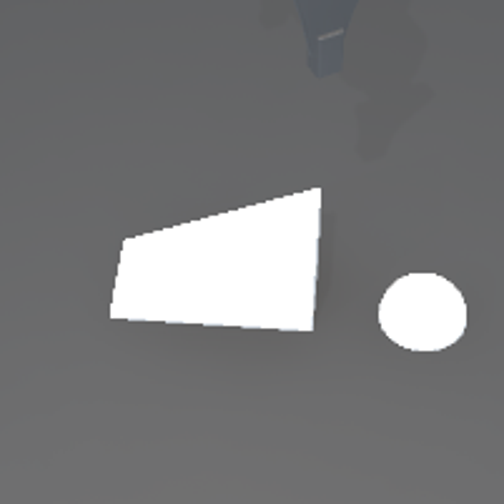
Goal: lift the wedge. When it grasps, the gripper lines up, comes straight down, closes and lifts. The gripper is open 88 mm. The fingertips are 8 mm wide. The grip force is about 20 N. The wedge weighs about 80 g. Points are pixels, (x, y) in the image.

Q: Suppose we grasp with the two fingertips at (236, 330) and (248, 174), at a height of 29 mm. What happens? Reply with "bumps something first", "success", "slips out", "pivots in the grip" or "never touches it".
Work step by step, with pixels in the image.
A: Way in: clear.
The fingers overlap it by 3 mm from their tips.
Width at the pads: 42 mm
Once gripped, the pads press on it head-on.
Weight: about 80 g
Center of mass: (244, 266), 2 mm horizontally from the middle of where it's gripped
The pads can hold that.
Answer: success
